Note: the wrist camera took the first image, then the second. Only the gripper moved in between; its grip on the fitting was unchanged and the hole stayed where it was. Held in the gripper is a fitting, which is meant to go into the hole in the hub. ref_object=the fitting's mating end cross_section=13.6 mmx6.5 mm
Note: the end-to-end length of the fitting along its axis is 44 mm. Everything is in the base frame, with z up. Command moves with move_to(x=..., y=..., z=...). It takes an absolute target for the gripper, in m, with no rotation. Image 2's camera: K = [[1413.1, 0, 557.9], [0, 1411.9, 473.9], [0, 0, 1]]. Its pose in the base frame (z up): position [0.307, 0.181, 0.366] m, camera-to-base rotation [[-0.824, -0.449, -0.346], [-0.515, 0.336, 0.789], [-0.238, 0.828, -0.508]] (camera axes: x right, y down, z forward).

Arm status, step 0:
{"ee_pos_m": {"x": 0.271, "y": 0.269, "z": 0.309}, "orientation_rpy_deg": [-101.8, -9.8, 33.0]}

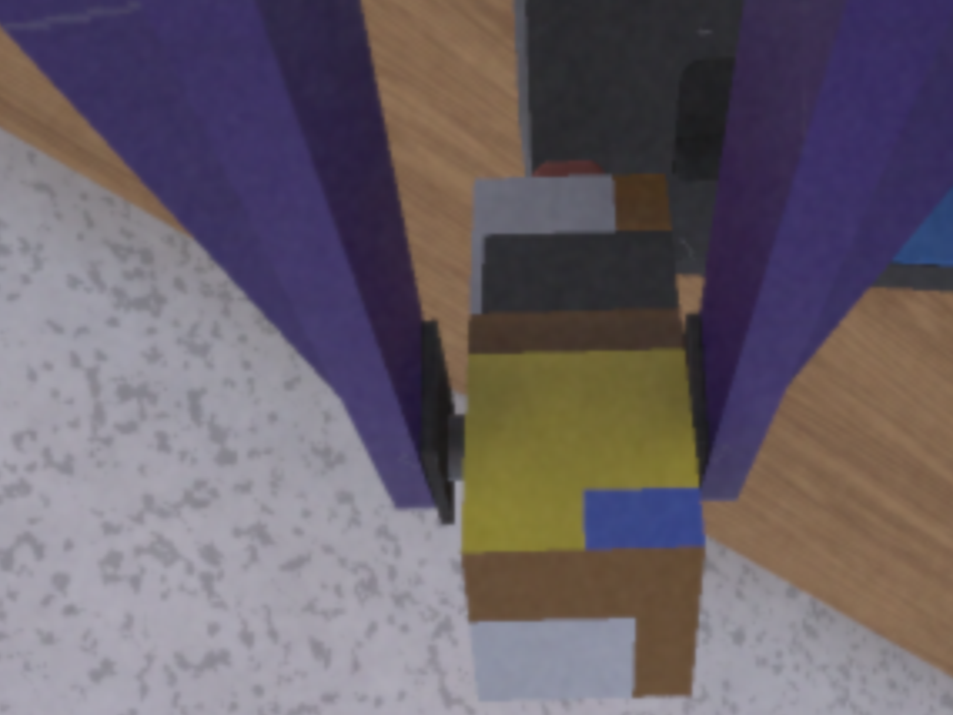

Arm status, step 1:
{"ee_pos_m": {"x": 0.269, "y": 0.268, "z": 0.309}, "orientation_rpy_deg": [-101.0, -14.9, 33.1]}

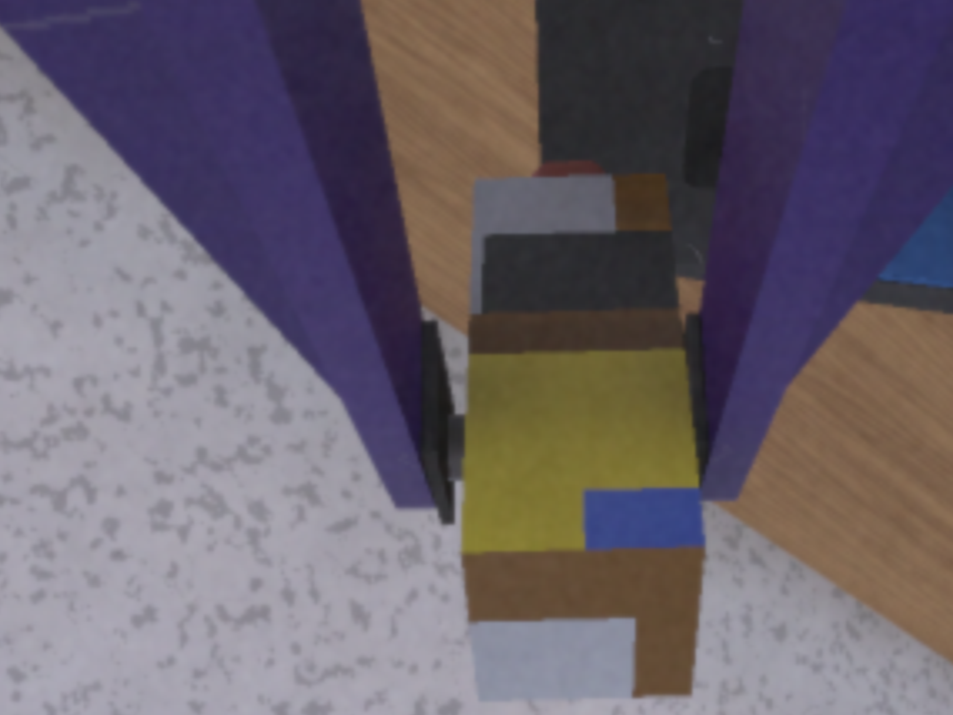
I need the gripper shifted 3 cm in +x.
move_to(x=0.299, y=0.268, z=0.309)
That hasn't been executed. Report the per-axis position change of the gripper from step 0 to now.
{"x": -0.002, "y": -0.001, "z": 0.000}
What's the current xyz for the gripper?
{"x": 0.269, "y": 0.268, "z": 0.309}
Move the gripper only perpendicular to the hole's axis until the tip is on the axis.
move_to(x=0.257, y=0.260, z=0.305)
